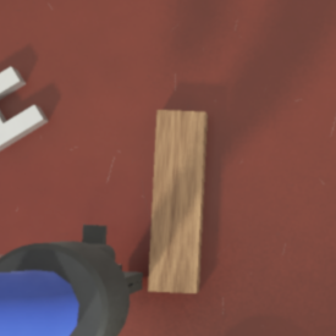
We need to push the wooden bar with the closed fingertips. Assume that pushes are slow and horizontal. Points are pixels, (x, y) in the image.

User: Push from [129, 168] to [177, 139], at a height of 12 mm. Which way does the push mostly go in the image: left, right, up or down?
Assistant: right

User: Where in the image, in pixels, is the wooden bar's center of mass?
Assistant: [178, 201]

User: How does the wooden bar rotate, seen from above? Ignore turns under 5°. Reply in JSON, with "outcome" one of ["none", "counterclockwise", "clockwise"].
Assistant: {"outcome": "clockwise"}
